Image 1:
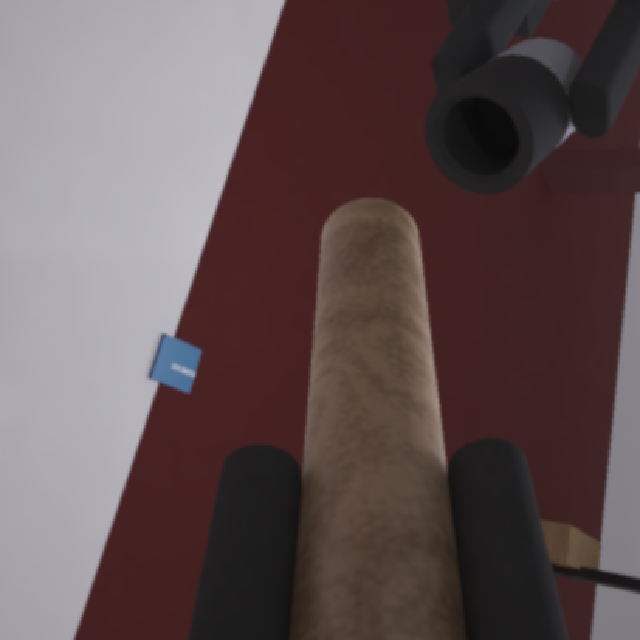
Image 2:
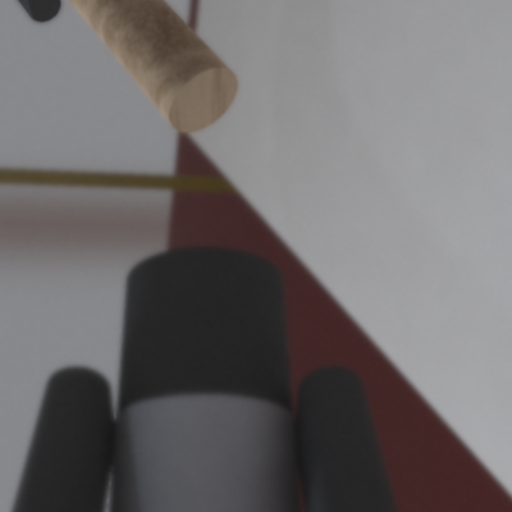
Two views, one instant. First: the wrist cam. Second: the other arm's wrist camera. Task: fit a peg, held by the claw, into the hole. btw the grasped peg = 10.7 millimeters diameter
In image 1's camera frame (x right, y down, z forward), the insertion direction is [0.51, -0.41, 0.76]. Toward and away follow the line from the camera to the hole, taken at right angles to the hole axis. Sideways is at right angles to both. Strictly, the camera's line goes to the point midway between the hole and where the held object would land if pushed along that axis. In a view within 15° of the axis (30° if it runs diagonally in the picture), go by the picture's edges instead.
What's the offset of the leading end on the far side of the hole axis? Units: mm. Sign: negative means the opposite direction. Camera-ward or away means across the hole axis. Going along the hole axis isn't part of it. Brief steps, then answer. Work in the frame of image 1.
Image 1: leading end at (370, 240), hole at (477, 139)
Image 2: leading end at (204, 101), hole at (204, 284)
Let g be the gap along the axis, d the offset away from image 1's camera, and s the offset downward in image 1
s ≈ 1.7 mm
In image 1 it looks 16.0 mm out along the axis: 0.53 g + 0.85 d - 0.01 s = 16.0
In image 2 it looks 23.6 mm out along the axis: 0.9 g - 0.32 d - 0.3 s = 23.6
Solving: g = 27.4 mm, d = 1.8 mm
=> 1.8
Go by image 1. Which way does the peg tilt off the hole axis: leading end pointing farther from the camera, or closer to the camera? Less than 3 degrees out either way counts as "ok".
Farther
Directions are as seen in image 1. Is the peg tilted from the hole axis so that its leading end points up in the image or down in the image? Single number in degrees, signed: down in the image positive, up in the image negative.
-24
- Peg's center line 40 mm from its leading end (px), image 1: (376, 554)
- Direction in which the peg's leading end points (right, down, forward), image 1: [-0.03, -0.50, 0.86]
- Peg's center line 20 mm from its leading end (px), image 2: (130, 18)
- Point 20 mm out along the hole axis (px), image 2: (204, 134)
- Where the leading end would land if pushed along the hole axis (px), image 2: (204, 294)
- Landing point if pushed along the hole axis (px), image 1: (476, 155)
